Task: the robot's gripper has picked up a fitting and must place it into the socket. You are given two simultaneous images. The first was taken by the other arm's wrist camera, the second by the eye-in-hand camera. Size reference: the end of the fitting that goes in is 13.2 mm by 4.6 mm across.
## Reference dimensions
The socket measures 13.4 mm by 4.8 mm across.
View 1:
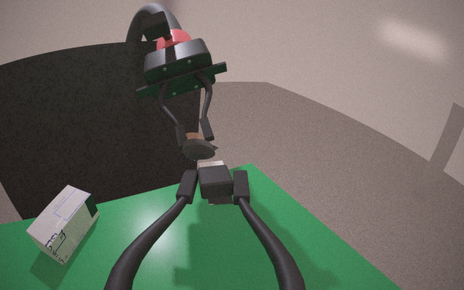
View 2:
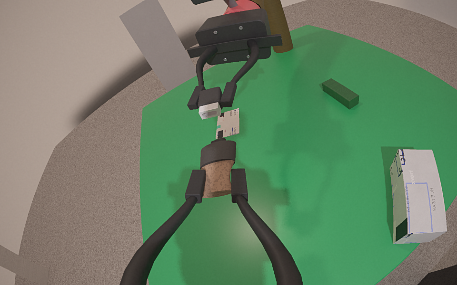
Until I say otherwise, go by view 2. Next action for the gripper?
Turn the fitting 12 degrees clockwise, as seen from its rear end. Shift the fitting 0.008 m left and 0.001 m toward the camera. Then push it straight in.
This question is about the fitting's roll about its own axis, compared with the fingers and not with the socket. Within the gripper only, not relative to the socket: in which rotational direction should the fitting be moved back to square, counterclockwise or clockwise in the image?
Clockwise
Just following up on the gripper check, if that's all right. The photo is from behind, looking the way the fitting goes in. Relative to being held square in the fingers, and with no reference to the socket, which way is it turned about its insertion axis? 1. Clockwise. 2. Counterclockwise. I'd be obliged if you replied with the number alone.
2
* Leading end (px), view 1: (199,155)
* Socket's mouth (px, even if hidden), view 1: (211,167)
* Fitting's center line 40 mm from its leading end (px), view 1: (197,138)
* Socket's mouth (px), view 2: (209,113)
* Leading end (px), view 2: (218,140)
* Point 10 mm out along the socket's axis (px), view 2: (209,122)
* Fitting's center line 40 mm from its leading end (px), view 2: (216,188)
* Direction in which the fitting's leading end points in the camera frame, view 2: [0.01, -0.80, 0.60]
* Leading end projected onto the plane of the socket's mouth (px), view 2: (218,115)
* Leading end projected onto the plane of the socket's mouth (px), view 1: (202,172)
